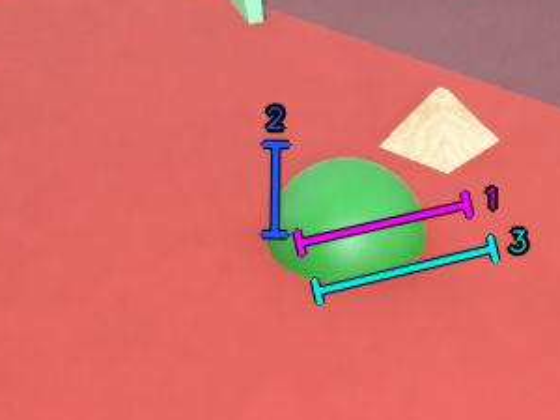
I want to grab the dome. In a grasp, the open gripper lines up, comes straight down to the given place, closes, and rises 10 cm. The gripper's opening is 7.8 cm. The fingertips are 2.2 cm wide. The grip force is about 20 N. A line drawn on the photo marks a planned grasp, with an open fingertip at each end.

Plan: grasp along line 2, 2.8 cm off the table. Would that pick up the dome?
No
